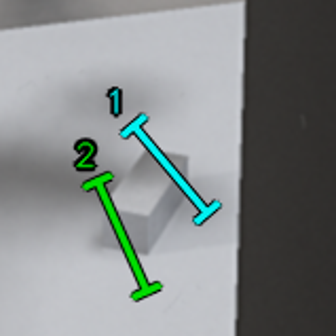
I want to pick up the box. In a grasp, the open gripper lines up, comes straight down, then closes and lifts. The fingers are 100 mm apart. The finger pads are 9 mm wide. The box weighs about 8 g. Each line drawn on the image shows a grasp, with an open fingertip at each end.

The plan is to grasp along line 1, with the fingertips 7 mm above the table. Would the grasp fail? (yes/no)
yes
